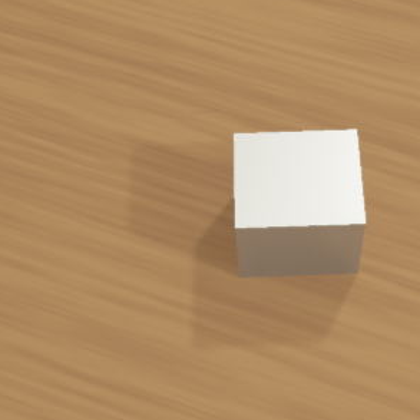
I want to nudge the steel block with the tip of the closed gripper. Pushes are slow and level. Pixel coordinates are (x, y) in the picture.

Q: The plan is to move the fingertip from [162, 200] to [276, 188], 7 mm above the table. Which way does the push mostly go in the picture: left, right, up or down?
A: right

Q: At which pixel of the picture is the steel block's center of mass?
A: [297, 205]

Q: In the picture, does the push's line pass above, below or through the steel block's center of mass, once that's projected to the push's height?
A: Above it

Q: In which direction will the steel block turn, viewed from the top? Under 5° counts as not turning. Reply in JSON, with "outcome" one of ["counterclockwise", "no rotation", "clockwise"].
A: {"outcome": "clockwise"}
